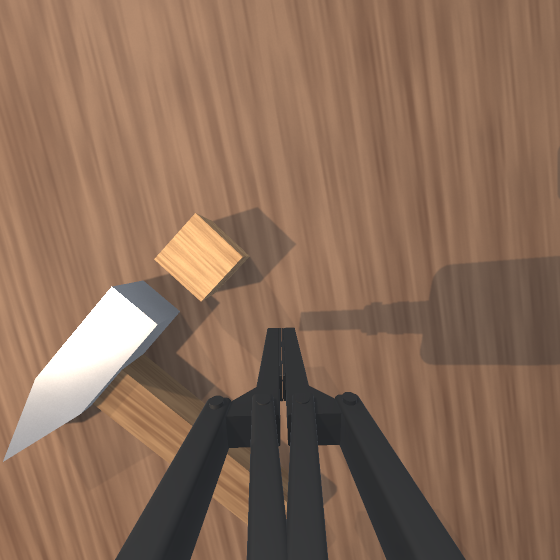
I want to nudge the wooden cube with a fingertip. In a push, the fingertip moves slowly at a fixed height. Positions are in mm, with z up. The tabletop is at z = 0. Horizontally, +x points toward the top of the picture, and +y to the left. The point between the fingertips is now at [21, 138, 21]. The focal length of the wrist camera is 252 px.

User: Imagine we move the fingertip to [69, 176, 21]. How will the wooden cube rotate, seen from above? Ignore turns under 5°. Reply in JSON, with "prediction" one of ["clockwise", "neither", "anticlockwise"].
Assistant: {"prediction": "anticlockwise"}

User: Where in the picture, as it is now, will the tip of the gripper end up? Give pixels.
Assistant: [209, 252]
